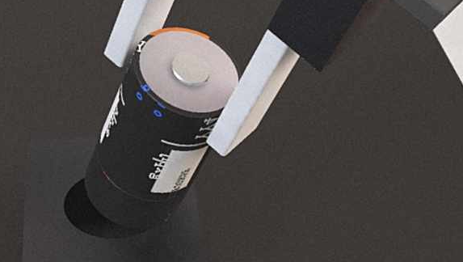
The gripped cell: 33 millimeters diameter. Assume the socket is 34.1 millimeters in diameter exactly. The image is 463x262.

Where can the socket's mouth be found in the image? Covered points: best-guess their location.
(114, 203)
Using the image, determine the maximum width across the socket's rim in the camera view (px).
101
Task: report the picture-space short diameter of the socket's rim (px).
68
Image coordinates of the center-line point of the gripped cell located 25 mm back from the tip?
(154, 143)
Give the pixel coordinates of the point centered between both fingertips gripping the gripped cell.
(179, 93)
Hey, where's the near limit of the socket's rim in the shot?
(114, 238)
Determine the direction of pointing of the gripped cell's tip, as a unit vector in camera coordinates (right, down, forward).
[-0.32, 0.56, 0.76]
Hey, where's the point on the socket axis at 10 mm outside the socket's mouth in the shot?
(114, 180)
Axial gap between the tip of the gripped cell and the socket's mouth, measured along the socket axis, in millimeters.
8.7 mm
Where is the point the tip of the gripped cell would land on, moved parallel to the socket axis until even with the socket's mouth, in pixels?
(133, 206)
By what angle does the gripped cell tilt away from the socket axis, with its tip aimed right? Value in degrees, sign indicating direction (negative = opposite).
-15
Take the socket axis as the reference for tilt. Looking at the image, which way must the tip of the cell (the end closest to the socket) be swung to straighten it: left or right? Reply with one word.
right
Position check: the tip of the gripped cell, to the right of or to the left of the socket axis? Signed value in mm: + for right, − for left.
6.2
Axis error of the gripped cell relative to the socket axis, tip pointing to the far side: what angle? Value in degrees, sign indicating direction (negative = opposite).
15
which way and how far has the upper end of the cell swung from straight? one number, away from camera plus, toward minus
-15°
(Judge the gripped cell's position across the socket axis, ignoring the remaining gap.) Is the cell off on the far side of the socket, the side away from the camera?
No
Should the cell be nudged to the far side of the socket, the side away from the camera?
Yes
